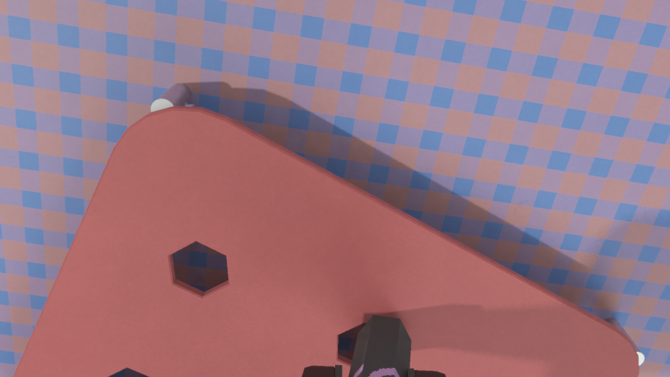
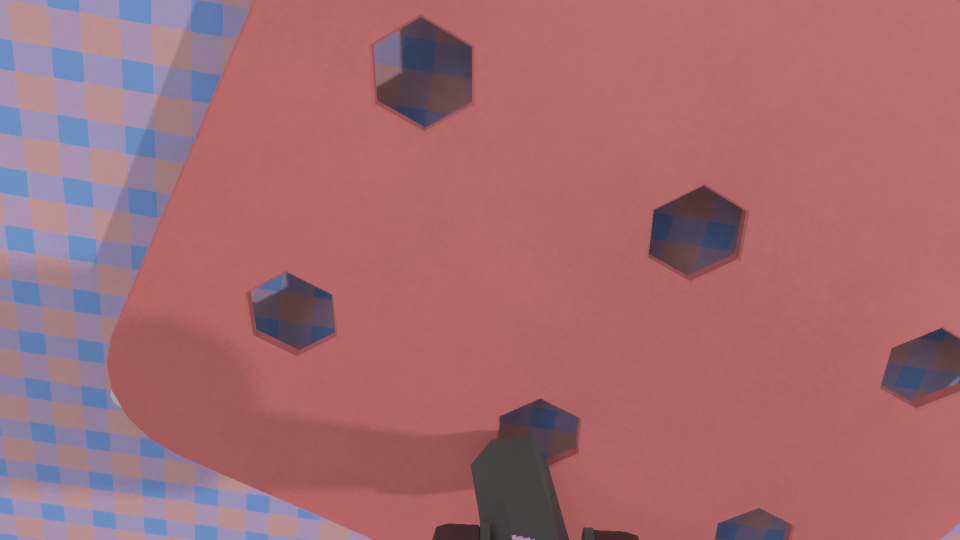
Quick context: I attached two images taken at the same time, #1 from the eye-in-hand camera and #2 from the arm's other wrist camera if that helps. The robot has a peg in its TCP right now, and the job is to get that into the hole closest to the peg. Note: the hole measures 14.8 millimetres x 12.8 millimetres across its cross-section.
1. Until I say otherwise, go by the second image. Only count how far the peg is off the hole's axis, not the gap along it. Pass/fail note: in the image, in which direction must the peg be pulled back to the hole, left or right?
Right
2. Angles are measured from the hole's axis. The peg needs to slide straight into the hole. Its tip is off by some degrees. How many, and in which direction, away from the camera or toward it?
6 degrees, toward the camera.
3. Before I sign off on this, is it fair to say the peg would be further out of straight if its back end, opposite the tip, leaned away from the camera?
Yes
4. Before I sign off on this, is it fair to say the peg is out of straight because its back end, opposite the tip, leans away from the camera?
Yes
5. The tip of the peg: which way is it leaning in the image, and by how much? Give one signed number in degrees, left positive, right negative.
9°
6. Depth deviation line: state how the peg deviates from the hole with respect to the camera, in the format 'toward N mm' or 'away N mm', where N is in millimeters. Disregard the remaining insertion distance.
away 4.2 mm
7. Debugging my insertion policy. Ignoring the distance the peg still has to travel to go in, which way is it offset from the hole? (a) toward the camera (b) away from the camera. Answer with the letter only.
b
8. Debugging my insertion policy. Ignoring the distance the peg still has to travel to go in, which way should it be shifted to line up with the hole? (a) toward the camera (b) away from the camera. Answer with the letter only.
a
